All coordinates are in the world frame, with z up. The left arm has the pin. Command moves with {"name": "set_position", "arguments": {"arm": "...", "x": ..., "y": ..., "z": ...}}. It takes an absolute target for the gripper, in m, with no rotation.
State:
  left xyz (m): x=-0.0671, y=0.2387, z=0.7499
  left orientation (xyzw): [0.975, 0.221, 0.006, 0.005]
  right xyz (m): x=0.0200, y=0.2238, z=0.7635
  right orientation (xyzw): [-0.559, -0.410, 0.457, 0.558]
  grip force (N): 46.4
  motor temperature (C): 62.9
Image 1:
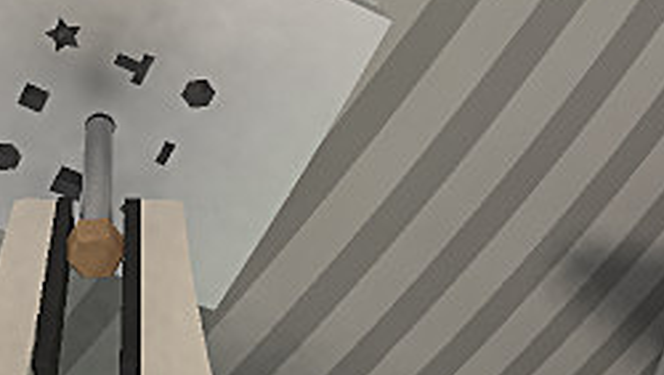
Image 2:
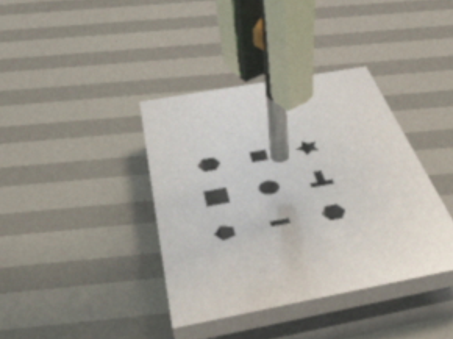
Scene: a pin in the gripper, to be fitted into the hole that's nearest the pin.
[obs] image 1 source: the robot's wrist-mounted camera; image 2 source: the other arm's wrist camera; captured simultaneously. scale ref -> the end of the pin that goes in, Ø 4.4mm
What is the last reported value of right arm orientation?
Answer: [-0.559, -0.410, 0.457, 0.558]
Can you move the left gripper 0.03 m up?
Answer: {"name": "set_position", "arguments": {"arm": "left", "x": -0.0671, "y": 0.2387, "z": 0.7799}}
